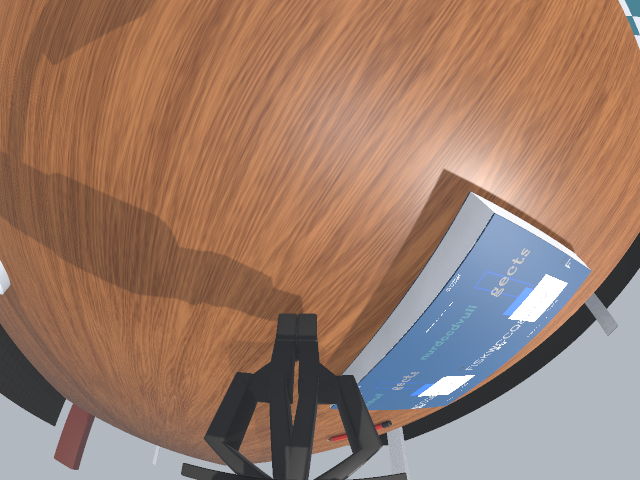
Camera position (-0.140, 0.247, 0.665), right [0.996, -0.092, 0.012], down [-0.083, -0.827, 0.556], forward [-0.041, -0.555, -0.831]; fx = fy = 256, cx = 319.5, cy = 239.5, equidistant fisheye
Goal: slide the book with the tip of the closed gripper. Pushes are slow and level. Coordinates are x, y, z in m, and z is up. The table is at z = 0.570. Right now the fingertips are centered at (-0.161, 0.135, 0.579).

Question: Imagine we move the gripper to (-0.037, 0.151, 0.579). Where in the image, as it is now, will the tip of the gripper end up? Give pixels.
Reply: (508, 280)

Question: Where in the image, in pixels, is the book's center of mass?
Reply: (459, 346)

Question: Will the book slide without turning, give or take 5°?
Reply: No.
